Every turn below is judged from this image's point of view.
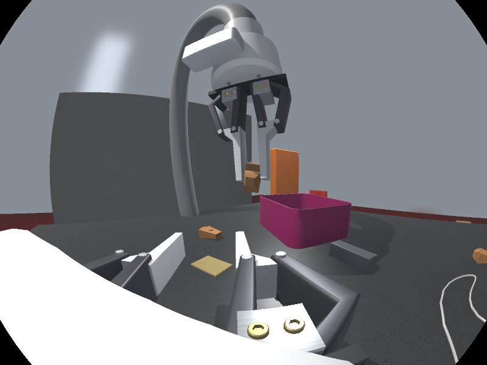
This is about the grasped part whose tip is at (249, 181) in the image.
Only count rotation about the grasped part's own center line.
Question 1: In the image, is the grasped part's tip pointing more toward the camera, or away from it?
toward

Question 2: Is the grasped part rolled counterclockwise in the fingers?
no

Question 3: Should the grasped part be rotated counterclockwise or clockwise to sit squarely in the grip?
counterclockwise
